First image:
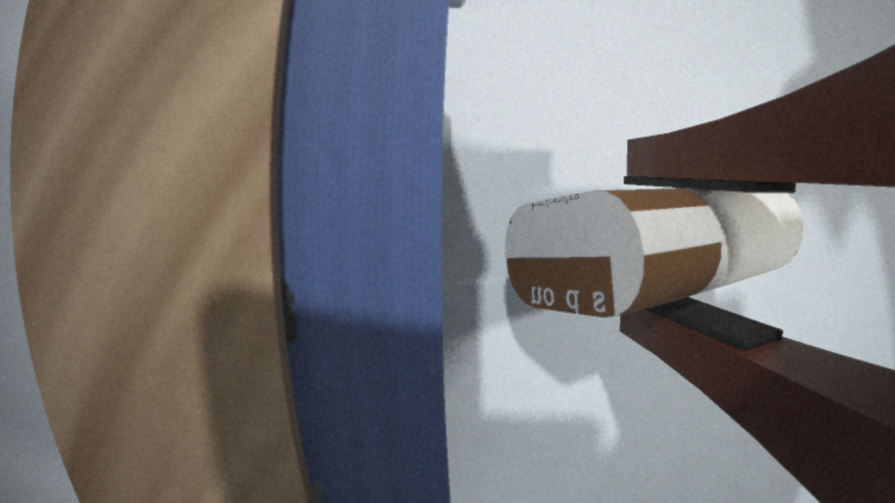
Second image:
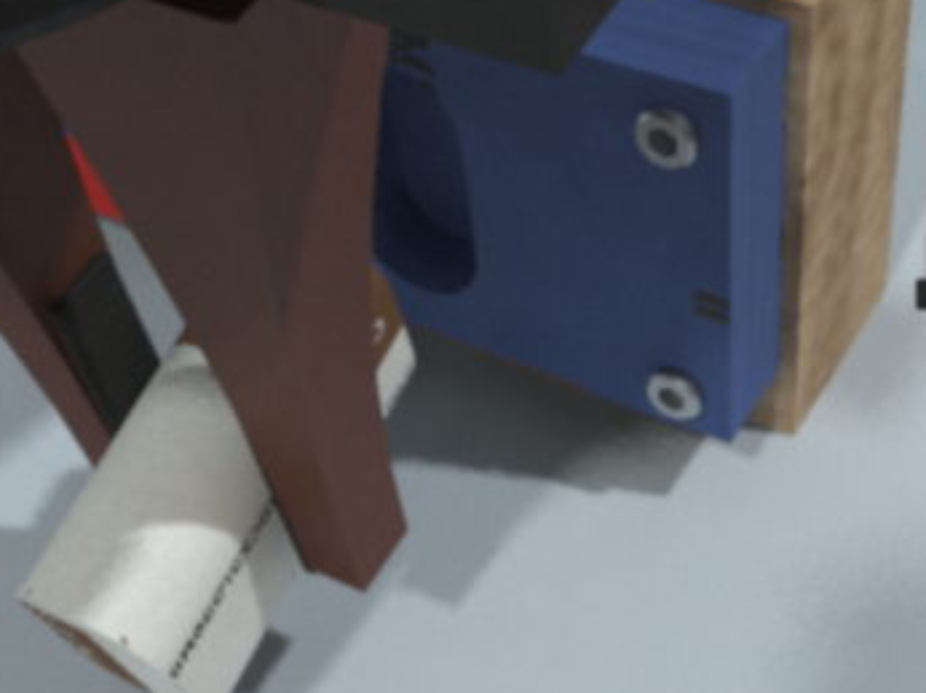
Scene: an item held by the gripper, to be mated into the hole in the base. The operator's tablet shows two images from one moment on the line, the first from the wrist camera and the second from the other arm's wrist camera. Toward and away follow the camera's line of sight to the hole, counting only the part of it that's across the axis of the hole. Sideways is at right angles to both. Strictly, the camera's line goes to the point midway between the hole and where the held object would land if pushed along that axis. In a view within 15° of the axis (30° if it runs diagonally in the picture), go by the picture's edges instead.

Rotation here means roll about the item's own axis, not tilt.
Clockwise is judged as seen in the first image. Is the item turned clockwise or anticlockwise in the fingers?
anticlockwise
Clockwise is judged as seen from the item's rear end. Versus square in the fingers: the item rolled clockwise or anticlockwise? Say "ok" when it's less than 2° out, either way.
clockwise
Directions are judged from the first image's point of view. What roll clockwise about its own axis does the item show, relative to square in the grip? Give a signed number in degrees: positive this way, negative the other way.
-10
